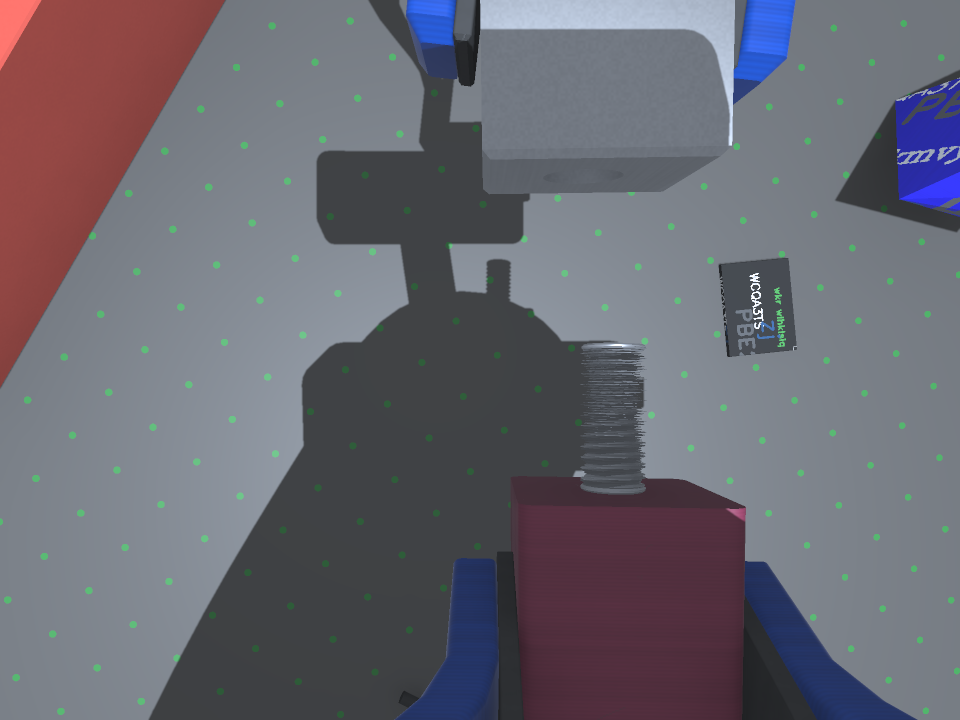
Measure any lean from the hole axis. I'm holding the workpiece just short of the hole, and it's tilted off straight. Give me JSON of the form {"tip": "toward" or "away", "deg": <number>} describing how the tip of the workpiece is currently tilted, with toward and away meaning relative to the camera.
{"tip": "away", "deg": 8}
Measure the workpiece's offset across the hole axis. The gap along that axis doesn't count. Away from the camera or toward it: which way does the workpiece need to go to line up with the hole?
toward
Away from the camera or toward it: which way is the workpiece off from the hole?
away
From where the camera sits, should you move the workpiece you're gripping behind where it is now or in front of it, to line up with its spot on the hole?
In front
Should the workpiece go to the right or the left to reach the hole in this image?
The left
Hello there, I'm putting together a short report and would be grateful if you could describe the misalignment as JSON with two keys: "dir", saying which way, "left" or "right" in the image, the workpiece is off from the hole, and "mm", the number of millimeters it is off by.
{"dir": "right", "mm": 3.6}
